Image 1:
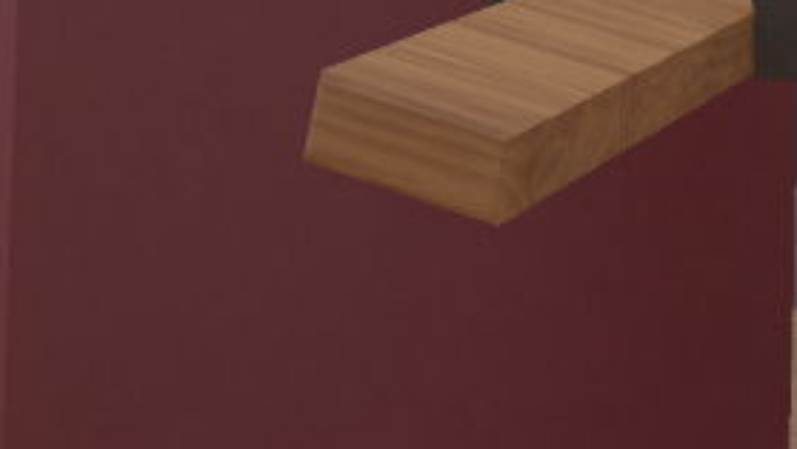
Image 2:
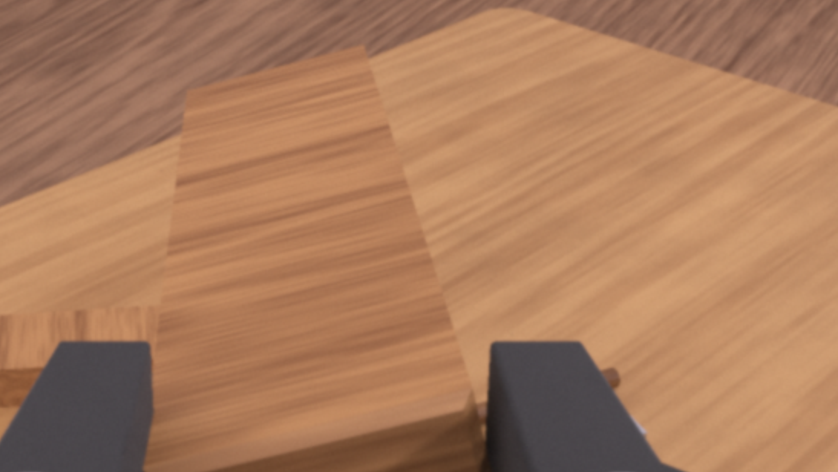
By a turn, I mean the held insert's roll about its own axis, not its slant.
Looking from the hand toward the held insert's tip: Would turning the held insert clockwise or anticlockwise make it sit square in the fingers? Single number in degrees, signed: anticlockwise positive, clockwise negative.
-14
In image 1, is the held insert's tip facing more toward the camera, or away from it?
Toward
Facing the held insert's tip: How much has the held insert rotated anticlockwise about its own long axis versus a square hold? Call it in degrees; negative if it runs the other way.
-14
